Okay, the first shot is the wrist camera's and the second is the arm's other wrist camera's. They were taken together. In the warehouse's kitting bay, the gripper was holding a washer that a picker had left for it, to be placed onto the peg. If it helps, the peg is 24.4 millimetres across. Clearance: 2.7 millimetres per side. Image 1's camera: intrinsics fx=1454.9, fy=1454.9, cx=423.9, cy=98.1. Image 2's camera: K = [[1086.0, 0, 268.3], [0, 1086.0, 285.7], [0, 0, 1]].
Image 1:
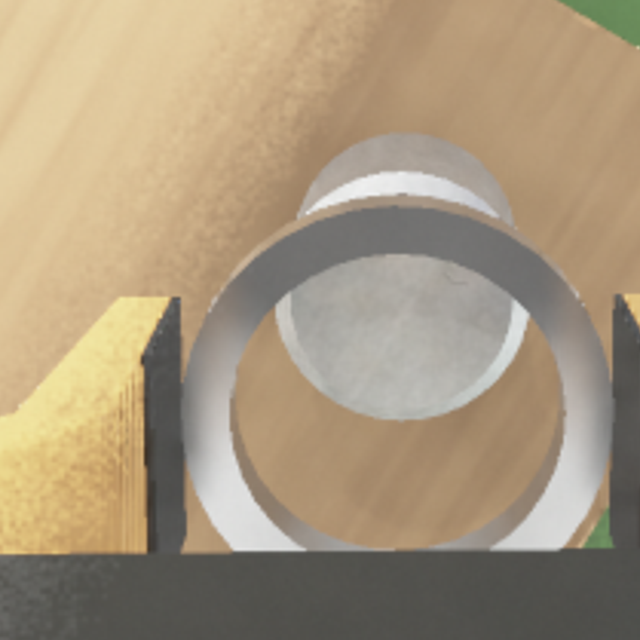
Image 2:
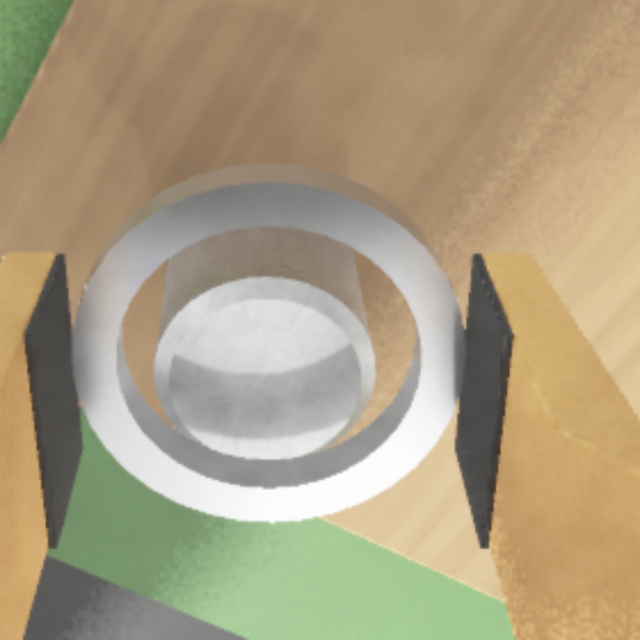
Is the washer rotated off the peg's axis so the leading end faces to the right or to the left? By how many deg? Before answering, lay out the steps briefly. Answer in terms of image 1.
Leading end at (397, 397)
10 mm back along its center line: (397, 438)
If it were straight, that would be at (395, 437)
The difference has a component of 2.6 px to the right
At about 11.69 px/mm, that's 2.6 / 11.69 = 0.2 mm
Its rear end leans asin(0.2 / 10) = 1° that way, so its leading end points to the left
Final answer: Left, 1°

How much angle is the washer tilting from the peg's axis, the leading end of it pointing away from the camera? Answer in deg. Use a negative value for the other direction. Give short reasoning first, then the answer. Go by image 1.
If it were straight, the washer would be seen about 19° from end-on
It's seen about 20° from end-on
Its rear end leans 20 - 19 = 1° further from the camera, so its leading end points nearer to the camera
Final answer: -1

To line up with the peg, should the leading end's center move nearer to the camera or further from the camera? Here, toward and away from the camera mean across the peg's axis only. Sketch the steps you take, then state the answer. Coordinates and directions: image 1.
Image 1: leading end at (397, 397), peg at (401, 302)
Image 2: leading end at (268, 339), peg at (265, 383)
Let g be the gap along the axis, d the offset away from image 1's camera, and s the offset to the right in image 1
s ≈ 0.2 mm
In image 1 it looks 8.7 mm out along the axis: 0.27 g + 0.96 d = 8.7
In image 2 it looks -4.5 mm out along the axis: 0.54 g - 0.84 d - 0.08 s = -4.5
Solving: g = 4.0 mm, d = 7.9 mm
Final answer: Nearer

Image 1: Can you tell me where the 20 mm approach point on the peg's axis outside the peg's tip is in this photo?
(397, 370)

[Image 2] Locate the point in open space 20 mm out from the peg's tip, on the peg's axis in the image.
(269, 502)

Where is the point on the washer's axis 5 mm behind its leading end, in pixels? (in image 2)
(268, 365)

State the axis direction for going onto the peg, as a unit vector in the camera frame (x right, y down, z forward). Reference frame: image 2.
[-0.02, -0.47, 0.88]

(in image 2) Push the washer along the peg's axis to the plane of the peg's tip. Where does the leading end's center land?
(268, 320)

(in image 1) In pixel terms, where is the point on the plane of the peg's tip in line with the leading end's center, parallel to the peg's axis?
(398, 383)
